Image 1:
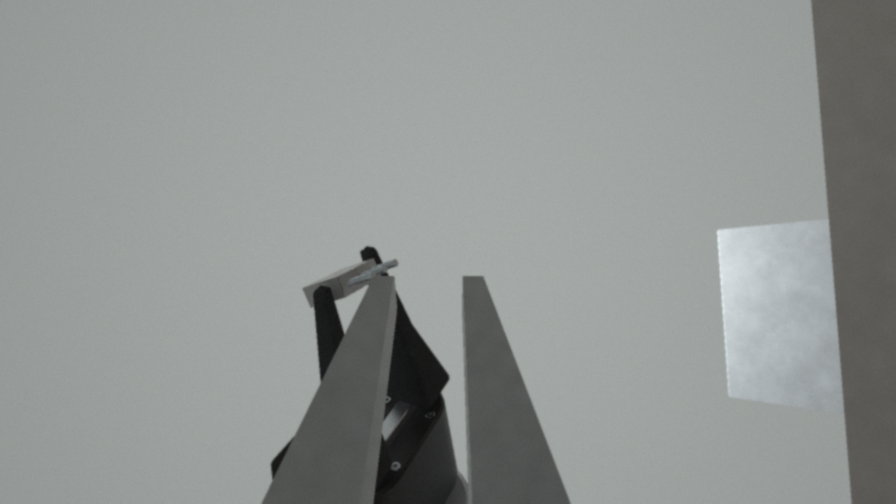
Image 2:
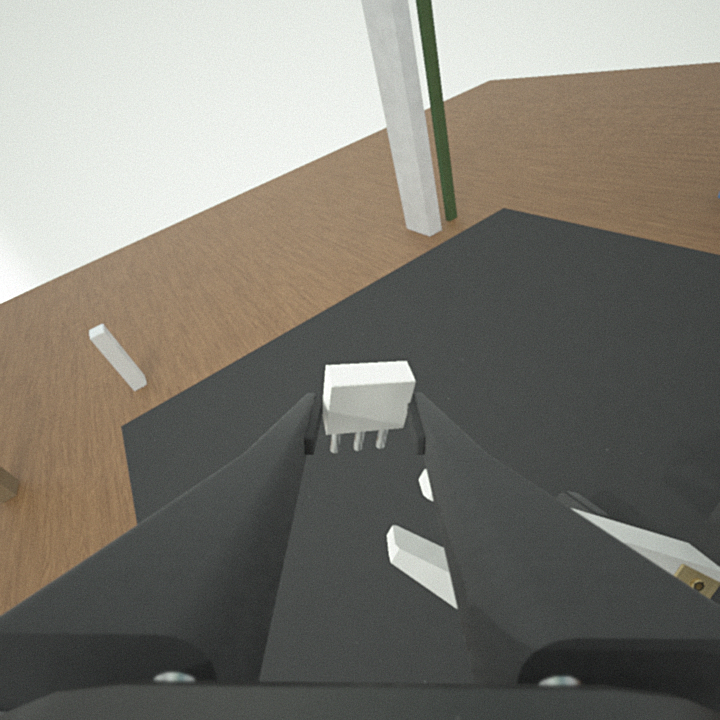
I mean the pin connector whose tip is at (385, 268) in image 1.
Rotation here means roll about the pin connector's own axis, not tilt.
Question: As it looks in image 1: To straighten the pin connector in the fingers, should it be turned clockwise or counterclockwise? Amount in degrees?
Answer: Counterclockwise, 12°
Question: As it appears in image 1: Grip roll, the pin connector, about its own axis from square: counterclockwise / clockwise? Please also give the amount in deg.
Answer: Clockwise, 12°
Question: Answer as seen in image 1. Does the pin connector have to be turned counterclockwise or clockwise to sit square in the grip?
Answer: Counterclockwise
